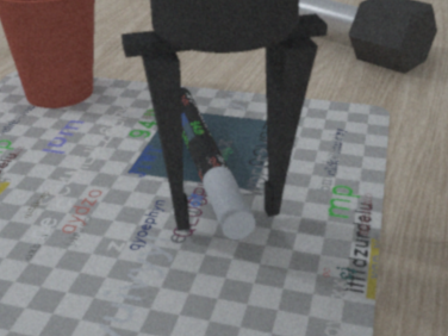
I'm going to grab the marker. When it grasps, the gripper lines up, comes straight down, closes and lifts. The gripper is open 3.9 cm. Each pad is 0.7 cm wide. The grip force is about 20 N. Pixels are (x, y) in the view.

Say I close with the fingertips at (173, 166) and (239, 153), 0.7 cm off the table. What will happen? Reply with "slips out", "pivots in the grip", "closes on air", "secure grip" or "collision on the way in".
secure grip
